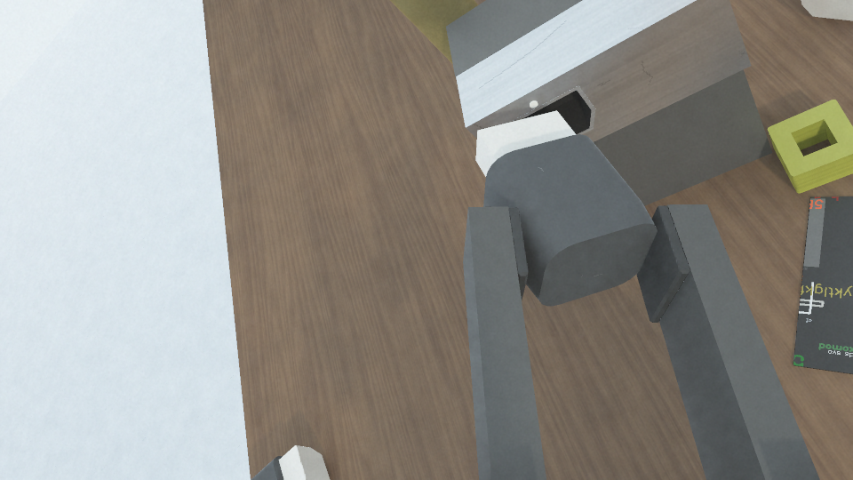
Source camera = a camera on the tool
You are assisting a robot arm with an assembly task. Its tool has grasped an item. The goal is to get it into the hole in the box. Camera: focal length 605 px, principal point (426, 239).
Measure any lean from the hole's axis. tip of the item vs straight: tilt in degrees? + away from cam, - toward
+5°

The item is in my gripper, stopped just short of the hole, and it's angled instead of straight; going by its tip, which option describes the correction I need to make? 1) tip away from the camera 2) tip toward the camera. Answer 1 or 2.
2

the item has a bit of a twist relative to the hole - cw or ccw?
cw

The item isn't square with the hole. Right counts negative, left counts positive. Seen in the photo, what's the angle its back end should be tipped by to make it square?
15°

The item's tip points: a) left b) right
a

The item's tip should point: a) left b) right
b

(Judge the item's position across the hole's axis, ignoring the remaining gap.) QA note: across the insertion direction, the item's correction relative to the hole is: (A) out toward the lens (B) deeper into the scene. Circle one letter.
B

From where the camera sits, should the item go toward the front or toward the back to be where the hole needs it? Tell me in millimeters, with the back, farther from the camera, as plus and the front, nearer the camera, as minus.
+10.3 mm

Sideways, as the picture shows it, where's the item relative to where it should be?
Too far left
